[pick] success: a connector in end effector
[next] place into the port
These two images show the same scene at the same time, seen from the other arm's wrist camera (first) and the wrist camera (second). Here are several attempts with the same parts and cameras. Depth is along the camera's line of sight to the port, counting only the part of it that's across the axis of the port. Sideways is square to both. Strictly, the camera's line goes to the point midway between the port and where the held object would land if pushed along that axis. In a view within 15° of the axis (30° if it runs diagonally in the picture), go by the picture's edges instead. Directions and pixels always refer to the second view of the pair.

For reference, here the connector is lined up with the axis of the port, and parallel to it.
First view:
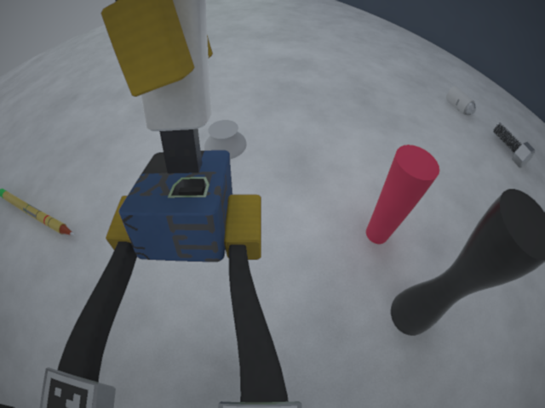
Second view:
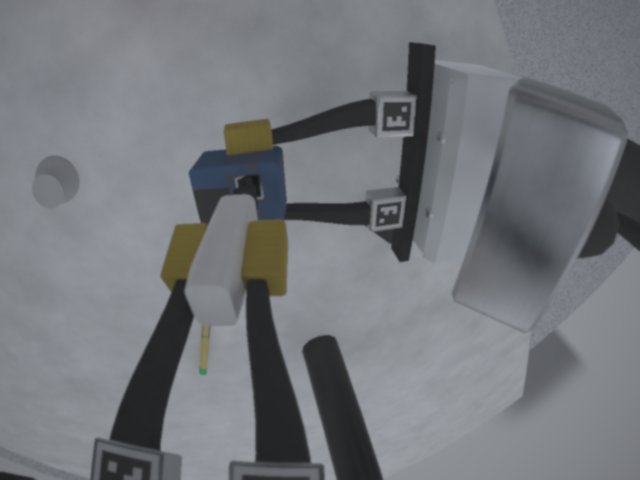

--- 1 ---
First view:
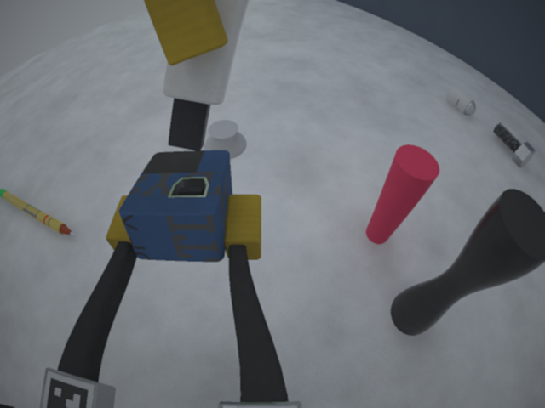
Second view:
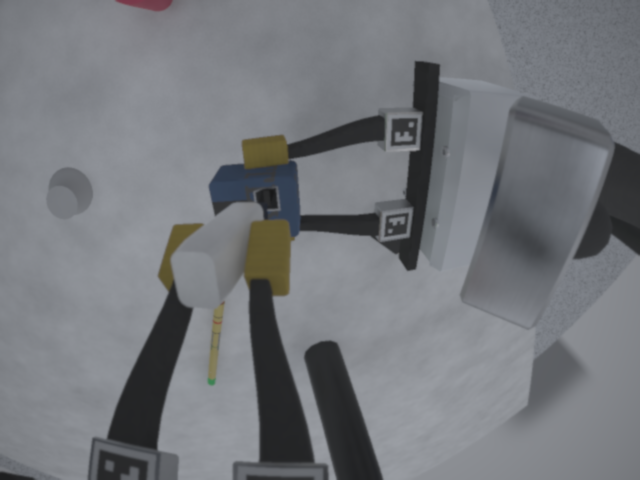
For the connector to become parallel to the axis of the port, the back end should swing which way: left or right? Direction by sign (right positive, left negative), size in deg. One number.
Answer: +10

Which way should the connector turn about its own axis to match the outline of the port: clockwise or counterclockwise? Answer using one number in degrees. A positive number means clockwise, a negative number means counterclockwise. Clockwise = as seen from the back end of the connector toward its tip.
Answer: -1

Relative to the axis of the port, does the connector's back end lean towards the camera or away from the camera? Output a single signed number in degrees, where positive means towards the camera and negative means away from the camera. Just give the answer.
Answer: +11
